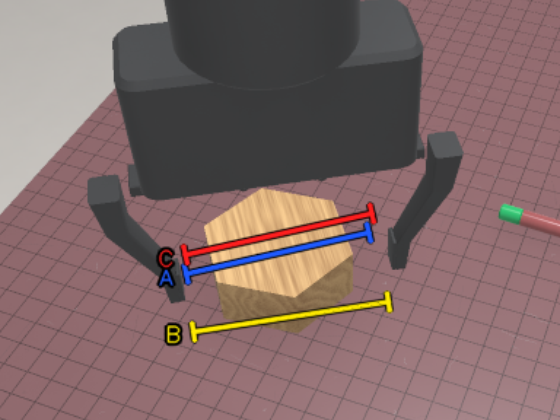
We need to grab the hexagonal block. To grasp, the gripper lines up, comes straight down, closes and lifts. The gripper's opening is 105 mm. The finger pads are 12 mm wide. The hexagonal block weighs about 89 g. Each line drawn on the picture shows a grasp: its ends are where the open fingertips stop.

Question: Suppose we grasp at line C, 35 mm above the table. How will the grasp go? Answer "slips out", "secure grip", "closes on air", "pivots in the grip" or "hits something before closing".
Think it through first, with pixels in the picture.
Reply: Open fingertips: (185, 254) and (371, 213)
Way in: clear.
Between the pads: nothing. They close 5 mm short of it.
Answer: closes on air
